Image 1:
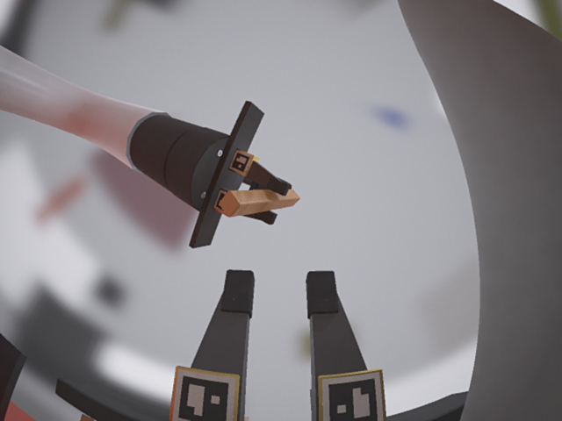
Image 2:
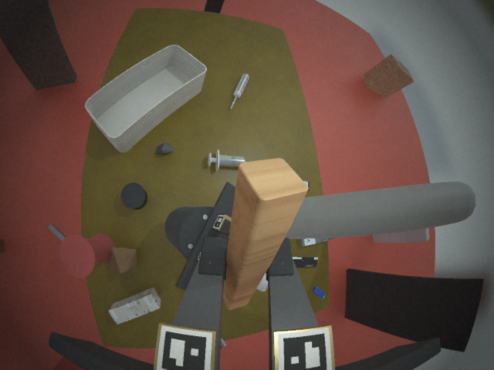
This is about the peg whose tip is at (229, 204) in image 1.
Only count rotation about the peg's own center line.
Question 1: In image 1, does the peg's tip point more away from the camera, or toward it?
Toward
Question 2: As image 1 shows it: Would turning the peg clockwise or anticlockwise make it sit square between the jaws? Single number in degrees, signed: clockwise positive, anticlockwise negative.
-24
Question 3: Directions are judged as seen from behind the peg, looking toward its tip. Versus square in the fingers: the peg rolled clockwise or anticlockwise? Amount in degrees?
Anticlockwise, 24 degrees
